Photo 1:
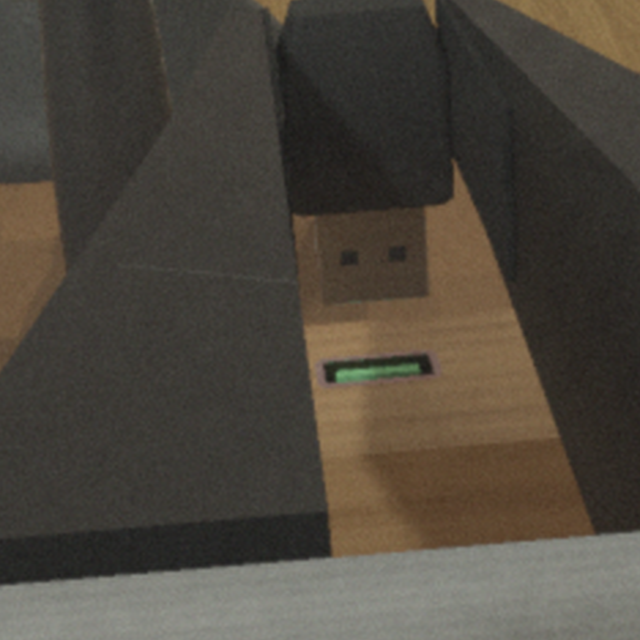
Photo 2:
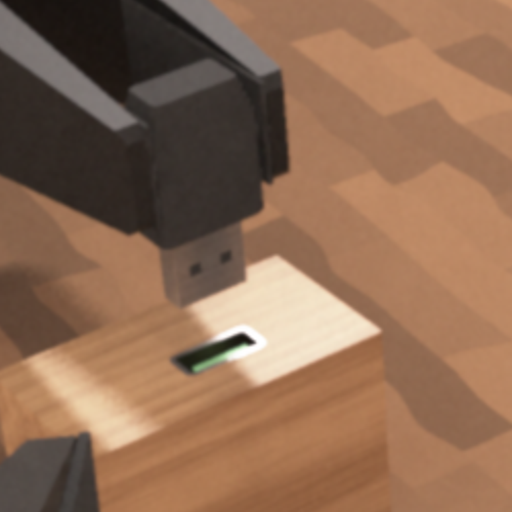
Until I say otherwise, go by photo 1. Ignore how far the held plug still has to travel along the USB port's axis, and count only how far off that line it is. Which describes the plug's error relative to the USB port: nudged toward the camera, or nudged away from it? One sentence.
It's nudged toward the camera.
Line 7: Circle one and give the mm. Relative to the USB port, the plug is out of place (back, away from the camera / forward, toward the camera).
Forward, toward the camera, 1 mm
